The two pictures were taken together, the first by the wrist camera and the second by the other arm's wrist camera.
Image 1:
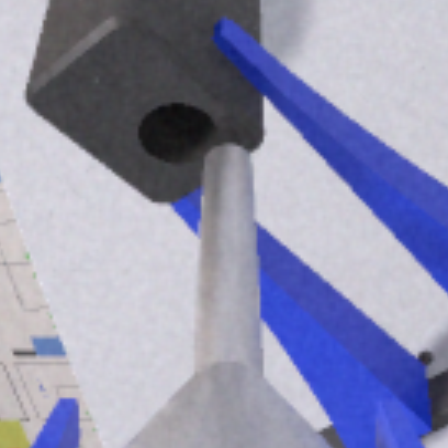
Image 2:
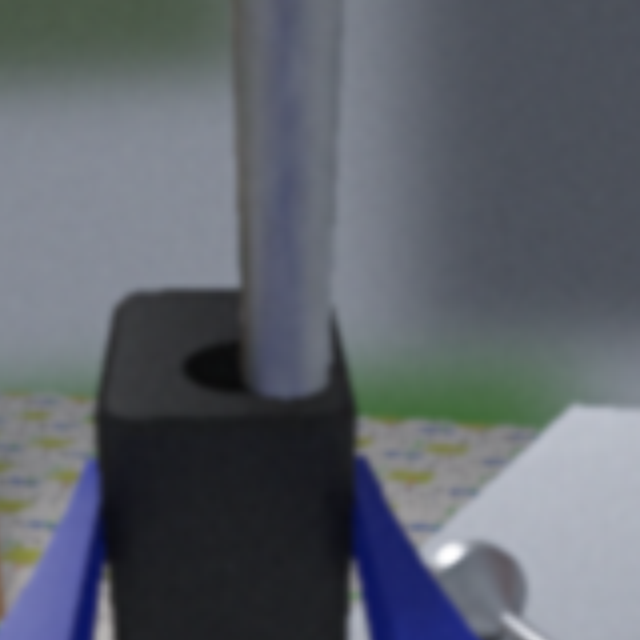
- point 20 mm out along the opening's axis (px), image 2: [243, 191]
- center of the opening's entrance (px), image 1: [177, 134]
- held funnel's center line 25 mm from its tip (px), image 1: [227, 268]
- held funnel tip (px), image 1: [228, 163]

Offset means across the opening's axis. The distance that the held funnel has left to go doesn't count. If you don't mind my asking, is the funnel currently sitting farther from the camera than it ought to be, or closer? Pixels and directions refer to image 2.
closer

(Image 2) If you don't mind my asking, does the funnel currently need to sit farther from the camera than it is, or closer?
farther
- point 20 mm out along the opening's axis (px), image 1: [172, 214]
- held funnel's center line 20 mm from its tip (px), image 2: [286, 190]
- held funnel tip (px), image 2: [285, 377]
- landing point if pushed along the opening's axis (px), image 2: [285, 402]
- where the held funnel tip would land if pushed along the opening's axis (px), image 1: [228, 152]
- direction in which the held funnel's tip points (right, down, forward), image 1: [-0.03, -0.77, 0.64]
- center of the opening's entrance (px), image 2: [245, 366]
